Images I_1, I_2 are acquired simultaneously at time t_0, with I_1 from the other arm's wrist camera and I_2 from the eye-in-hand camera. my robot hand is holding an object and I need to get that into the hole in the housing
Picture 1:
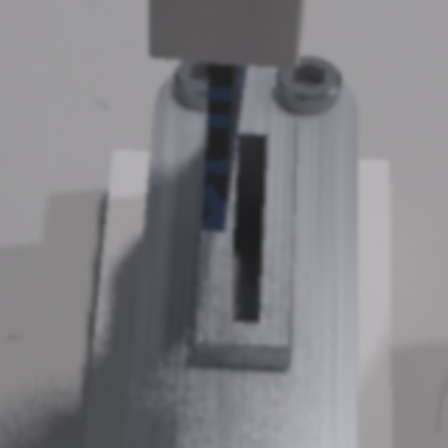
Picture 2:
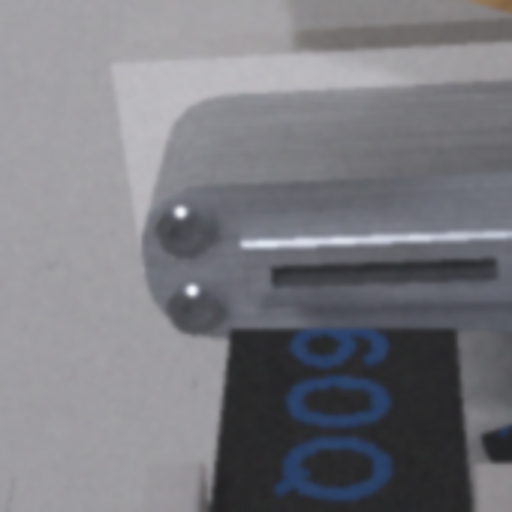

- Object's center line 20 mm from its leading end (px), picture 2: [341, 475]
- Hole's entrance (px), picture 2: [383, 273]
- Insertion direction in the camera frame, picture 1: [0.04, 0.59, 0.81]
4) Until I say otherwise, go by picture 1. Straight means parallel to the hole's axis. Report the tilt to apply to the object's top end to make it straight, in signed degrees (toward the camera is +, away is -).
-2°
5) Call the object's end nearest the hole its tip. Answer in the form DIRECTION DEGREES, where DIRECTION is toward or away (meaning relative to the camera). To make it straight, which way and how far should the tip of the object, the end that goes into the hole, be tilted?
toward 2
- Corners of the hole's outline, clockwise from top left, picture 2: [269, 266], [497, 257], [498, 280], [272, 288]
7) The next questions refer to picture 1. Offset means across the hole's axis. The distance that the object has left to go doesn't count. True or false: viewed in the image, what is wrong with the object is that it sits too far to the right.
False
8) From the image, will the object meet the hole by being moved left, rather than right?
No
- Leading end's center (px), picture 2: [343, 335]
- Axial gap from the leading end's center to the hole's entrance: 7 mm
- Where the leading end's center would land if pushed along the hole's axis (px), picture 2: [345, 294]
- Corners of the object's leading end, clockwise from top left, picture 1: [228, 48], [249, 50], [224, 233], [201, 231]
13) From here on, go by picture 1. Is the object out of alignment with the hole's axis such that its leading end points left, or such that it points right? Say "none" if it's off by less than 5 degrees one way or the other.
none
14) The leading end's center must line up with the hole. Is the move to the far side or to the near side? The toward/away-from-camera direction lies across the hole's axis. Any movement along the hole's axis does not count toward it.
Near side
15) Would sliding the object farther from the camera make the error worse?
Yes
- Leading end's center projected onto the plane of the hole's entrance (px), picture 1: [223, 190]
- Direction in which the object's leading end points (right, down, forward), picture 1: [0.05, 0.57, 0.82]
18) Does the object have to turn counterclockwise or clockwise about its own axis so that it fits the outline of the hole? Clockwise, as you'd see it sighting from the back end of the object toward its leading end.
Counterclockwise
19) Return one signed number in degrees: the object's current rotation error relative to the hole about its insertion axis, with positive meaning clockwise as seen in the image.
3
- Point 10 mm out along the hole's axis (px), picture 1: [254, 147]
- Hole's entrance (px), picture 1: [248, 224]
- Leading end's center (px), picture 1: [226, 138]
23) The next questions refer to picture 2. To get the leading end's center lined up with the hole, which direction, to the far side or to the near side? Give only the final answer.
Near side
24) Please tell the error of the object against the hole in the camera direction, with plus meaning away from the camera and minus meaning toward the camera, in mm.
+3 mm
